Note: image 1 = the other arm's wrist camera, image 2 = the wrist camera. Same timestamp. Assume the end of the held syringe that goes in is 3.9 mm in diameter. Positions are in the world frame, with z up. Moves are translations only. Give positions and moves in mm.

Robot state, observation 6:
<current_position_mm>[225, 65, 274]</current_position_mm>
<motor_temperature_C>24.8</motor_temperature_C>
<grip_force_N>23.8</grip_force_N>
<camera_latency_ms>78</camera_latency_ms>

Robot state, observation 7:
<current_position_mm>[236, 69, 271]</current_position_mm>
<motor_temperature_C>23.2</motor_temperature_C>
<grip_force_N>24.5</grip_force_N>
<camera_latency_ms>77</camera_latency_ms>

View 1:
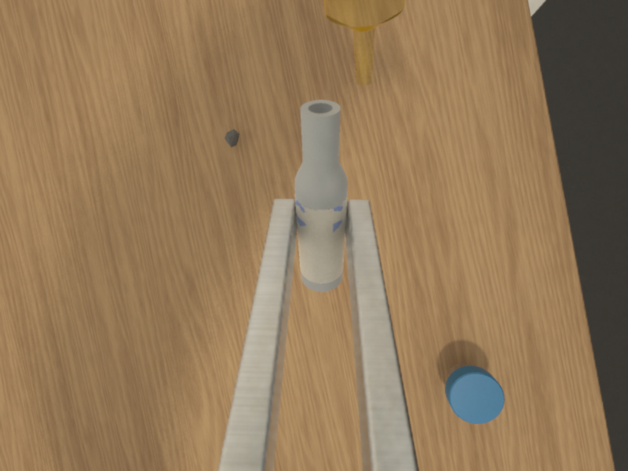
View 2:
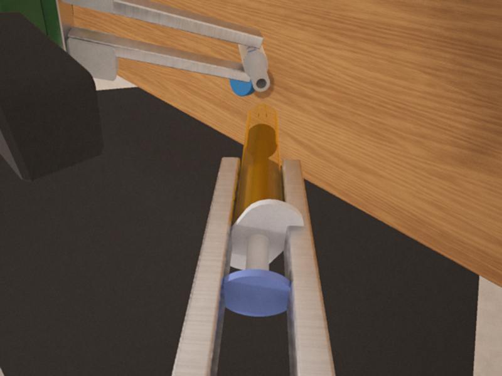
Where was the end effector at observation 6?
[225, 65, 274]
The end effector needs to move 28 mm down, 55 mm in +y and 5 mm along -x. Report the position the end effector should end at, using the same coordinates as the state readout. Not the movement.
[231, 124, 243]
